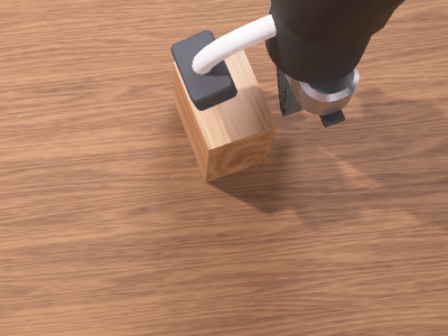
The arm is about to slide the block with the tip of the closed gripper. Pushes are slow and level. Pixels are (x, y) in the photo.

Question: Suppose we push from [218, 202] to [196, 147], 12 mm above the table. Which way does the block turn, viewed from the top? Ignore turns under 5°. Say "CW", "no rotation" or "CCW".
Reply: CW
